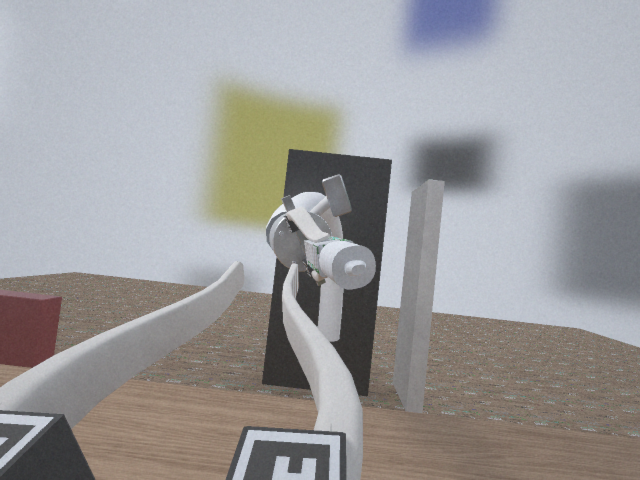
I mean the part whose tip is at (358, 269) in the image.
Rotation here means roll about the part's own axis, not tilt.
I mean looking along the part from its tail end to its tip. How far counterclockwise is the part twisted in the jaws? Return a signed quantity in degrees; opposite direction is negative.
15
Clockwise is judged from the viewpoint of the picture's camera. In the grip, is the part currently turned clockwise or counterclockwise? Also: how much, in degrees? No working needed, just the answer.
clockwise, 15°
